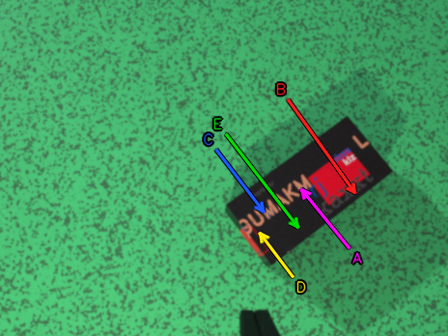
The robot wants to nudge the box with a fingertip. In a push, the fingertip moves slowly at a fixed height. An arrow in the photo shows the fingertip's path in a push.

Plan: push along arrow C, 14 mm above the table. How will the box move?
It slides, and turns counterclockwise by about 25° (seen from above).

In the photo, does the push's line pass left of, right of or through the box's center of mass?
Left of it

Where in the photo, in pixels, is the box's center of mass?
(305, 192)

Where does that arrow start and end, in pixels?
From (216, 150) to (263, 211)
